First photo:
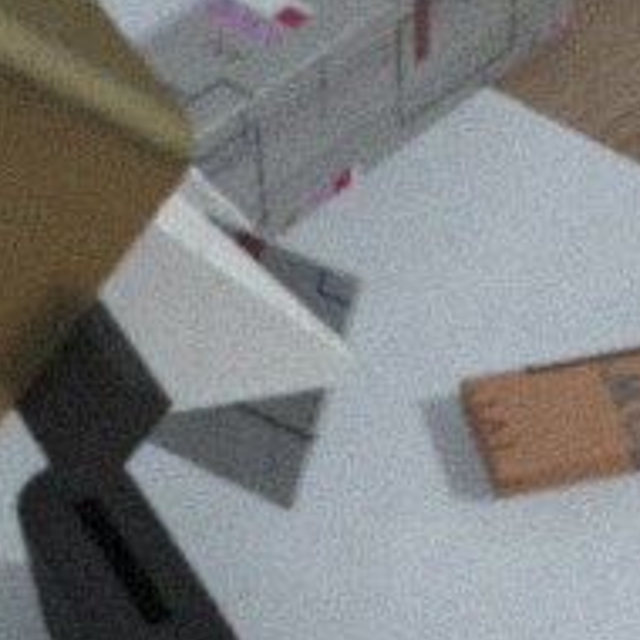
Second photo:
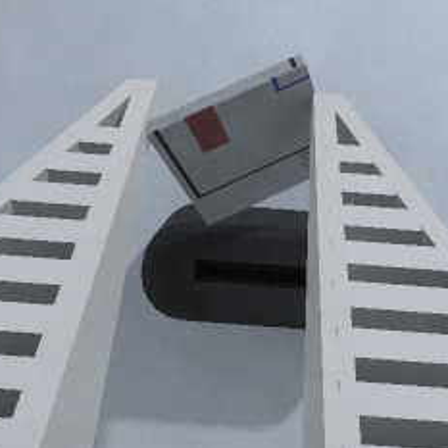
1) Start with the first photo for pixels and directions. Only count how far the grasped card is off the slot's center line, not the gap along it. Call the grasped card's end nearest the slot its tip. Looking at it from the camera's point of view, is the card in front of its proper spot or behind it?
behind
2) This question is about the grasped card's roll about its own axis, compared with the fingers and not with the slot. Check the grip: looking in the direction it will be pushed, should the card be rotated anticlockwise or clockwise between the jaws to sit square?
It should be rotated clockwise between the jaws.
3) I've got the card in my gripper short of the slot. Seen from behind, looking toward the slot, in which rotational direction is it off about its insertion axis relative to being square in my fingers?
Counter-clockwise
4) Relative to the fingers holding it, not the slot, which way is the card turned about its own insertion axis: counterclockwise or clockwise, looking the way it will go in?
Counterclockwise
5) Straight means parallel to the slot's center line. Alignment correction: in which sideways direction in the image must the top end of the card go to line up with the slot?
Left
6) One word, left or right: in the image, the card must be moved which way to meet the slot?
left
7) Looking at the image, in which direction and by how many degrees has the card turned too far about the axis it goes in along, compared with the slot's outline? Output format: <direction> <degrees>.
counterclockwise 29
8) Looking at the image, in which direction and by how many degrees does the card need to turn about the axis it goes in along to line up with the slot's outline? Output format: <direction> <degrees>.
clockwise 29
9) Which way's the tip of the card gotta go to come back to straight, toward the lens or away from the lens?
Away
